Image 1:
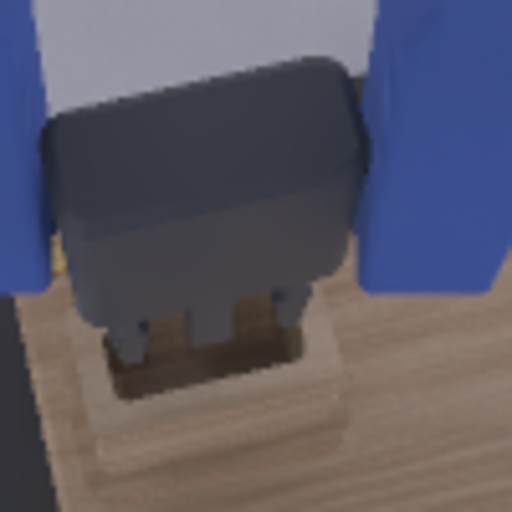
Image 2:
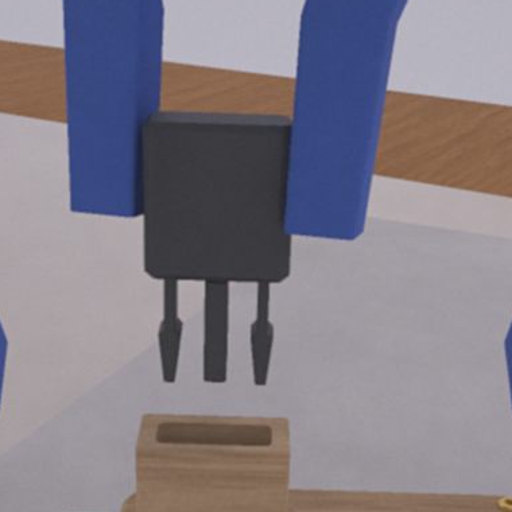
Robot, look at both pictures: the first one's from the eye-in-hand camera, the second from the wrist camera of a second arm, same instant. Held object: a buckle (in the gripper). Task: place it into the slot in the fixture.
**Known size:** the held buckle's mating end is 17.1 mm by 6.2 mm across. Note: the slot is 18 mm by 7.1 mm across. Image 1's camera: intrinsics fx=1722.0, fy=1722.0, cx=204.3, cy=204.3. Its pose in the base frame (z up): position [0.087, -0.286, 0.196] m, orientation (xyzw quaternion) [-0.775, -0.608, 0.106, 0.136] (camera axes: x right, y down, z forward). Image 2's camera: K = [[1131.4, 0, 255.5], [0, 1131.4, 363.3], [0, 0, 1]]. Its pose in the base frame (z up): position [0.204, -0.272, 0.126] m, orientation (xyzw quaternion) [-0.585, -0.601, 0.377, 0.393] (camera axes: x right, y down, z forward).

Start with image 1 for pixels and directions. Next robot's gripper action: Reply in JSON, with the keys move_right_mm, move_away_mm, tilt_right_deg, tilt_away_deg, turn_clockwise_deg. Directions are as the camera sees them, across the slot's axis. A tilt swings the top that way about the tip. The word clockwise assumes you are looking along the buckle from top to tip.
{"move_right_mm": 0.0, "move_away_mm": -0.2, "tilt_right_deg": 0, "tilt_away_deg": 0, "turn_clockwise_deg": 0}
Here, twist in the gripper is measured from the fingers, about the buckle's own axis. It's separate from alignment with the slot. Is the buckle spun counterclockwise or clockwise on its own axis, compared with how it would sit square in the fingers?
counterclockwise
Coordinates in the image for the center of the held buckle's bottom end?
[203, 311]
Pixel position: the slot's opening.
[204, 344]
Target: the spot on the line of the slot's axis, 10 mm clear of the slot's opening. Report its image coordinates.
[204, 313]
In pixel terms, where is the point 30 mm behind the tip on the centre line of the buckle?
[204, 189]
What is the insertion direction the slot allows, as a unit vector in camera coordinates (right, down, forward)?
[0.00, 0.34, 0.94]
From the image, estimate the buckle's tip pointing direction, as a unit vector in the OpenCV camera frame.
[0.00, 0.34, 0.94]
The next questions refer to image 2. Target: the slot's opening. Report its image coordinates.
[214, 434]
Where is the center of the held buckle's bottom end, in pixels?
[215, 375]
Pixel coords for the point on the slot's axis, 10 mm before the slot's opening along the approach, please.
[215, 375]
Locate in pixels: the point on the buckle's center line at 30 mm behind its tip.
[219, 182]
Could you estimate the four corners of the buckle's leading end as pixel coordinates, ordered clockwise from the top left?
[166, 365], [265, 368], [265, 385], [163, 382]
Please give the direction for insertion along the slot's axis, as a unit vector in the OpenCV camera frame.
[-0.03, 0.91, 0.41]
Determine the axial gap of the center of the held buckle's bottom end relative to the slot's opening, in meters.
0.0100 m
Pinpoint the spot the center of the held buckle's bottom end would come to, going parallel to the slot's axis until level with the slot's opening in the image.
[214, 433]
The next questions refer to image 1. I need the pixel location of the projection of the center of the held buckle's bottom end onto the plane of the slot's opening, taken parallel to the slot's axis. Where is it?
[203, 342]
